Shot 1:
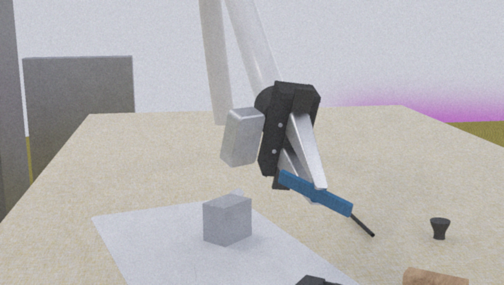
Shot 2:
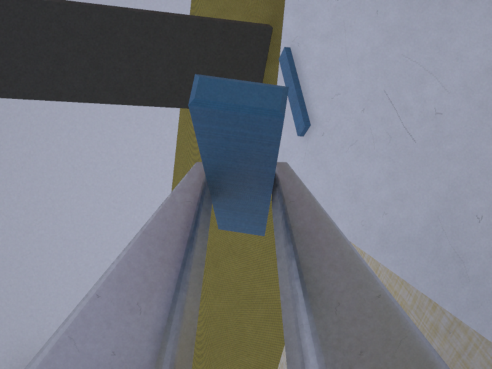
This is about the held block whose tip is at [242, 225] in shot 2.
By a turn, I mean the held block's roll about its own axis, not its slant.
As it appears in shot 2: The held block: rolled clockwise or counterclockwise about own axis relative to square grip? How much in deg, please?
9° clockwise
